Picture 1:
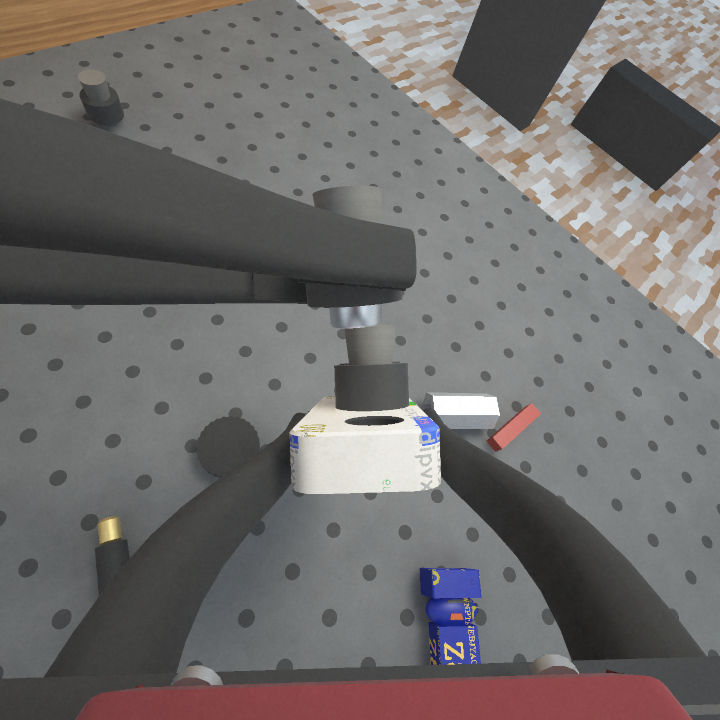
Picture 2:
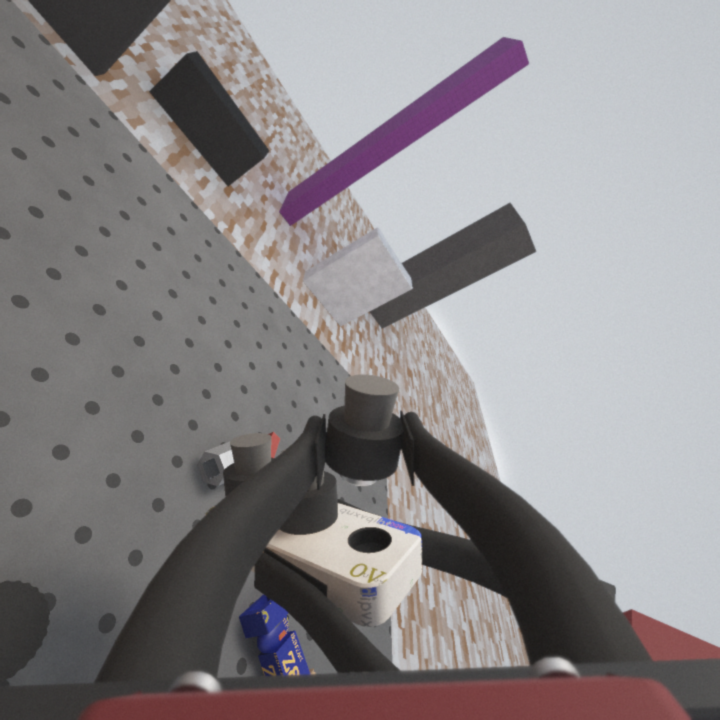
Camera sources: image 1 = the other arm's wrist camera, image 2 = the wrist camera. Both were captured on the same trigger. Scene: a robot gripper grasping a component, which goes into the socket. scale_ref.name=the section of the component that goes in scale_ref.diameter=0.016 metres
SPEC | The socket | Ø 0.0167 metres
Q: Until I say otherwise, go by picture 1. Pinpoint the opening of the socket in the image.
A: (374, 420)
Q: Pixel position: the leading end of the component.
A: (356, 324)
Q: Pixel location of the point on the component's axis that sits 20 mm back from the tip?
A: (351, 257)
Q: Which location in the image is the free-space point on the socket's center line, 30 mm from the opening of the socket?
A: (370, 322)
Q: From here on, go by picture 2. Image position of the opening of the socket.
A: (369, 539)
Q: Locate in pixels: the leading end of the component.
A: (358, 474)
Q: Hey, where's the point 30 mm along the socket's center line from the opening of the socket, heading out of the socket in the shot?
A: (366, 469)
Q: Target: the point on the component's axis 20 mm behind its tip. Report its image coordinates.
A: (365, 428)
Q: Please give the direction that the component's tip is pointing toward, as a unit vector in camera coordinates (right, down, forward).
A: [-0.13, 0.95, 0.30]
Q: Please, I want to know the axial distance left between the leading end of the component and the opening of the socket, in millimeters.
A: 30
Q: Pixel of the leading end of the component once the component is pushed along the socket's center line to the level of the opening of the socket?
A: (361, 544)
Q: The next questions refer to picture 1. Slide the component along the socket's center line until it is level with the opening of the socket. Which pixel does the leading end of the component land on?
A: (360, 420)
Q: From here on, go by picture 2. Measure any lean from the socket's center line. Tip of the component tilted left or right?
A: Left
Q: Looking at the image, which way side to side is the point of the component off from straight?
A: Left
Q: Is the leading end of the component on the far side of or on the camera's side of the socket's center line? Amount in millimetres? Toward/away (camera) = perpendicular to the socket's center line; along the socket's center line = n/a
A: 3 mm to the camera's side
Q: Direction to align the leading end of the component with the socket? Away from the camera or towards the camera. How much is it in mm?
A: 3 mm away
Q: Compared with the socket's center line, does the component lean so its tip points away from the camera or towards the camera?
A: away
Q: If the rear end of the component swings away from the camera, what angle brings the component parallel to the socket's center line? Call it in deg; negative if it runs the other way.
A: 9
